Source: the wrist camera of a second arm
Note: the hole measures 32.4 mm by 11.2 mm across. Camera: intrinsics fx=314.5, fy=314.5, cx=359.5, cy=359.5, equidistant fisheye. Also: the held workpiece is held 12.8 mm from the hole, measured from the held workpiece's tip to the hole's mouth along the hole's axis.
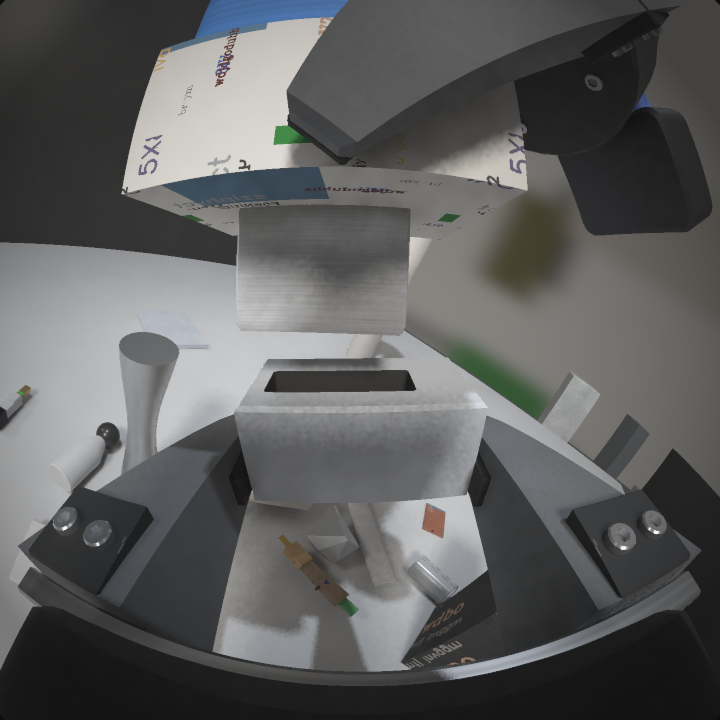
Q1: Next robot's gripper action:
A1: Tilt the held workpiece's tail end 2.9° to the left and 8.3° nearer to the camera, pivoting on its tip. Shift the held workpiece 0.36 cm to the right and 0.35 cm further from the camera. Then slide it straight in.

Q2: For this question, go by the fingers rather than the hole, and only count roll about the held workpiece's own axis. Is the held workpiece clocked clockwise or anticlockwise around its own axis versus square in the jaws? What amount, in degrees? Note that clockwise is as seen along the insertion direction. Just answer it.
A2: clockwise, 7.8°

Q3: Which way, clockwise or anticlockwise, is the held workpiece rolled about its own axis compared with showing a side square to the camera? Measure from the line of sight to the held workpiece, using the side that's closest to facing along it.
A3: clockwise

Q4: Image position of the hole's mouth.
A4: [340, 380]

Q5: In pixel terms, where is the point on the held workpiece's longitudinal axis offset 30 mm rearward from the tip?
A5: [327, 180]

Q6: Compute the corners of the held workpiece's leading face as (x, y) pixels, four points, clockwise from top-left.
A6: [239, 330], [255, 324], [394, 329], [401, 335]

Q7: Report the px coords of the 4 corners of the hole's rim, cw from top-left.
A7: [274, 371], [407, 369], [417, 390], [262, 392]

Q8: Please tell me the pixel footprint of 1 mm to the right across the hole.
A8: 4.5

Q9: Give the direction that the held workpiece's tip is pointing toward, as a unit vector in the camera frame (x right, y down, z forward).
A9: [-0.04, 0.98, 0.22]

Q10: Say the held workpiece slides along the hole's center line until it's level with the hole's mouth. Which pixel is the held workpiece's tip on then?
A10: [323, 388]
